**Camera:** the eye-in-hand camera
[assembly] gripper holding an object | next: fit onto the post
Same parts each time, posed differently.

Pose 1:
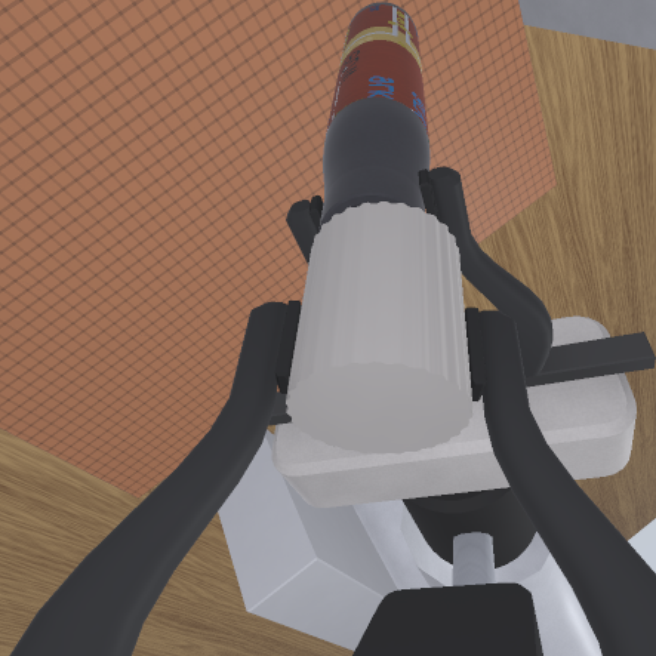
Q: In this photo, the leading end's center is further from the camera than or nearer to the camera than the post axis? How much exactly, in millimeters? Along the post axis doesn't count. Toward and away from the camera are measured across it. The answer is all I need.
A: nearer, 4.0 mm
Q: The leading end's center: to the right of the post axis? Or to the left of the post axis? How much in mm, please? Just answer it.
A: right, 2.5 mm
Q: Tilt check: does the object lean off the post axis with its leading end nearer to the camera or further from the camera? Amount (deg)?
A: nearer, 6.5 degrees
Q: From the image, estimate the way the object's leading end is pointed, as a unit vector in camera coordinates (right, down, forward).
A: [0.03, -0.78, 0.63]
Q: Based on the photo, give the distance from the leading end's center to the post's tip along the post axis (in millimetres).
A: 11.3 mm

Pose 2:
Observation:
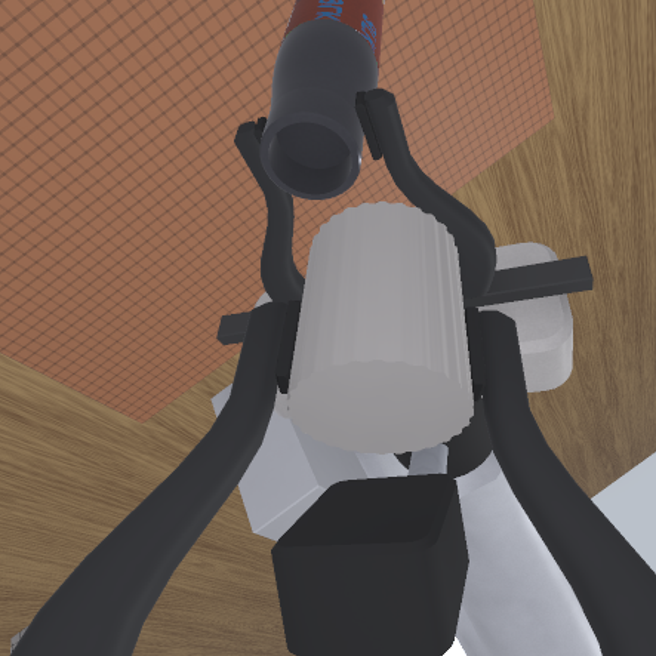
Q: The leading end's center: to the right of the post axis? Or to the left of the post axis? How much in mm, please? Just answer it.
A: right, 16.8 mm
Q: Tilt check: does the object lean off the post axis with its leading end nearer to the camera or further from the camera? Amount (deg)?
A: further, 0.7 degrees
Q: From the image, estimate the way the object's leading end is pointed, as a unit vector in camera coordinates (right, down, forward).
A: [0.02, -0.77, 0.63]
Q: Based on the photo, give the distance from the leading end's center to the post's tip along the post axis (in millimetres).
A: 29.6 mm

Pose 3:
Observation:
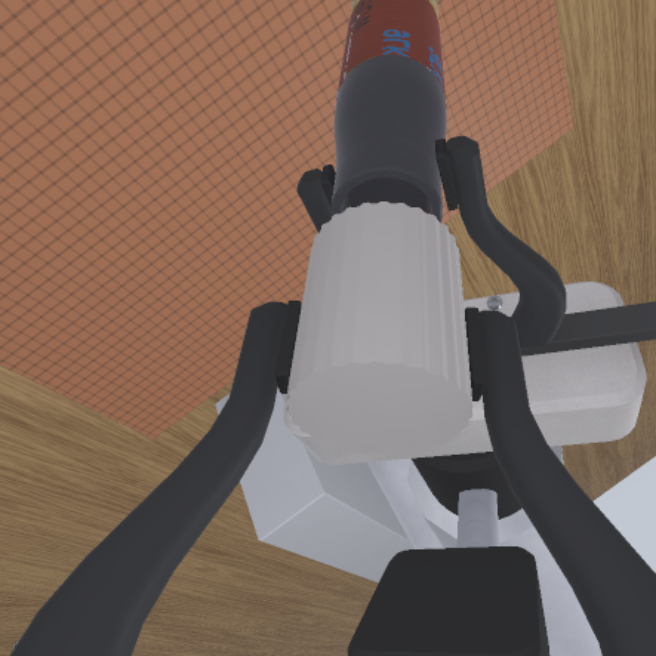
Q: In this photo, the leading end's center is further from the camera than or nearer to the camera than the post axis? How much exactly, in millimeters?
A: 0.0 mm
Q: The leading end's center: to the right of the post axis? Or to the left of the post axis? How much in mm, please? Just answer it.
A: 0.0 mm
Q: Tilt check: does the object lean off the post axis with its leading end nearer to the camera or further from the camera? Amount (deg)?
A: 0.0 degrees
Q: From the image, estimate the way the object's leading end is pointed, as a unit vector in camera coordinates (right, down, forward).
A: [0.03, -0.78, 0.63]
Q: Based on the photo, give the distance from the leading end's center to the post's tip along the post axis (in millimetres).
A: 12.4 mm
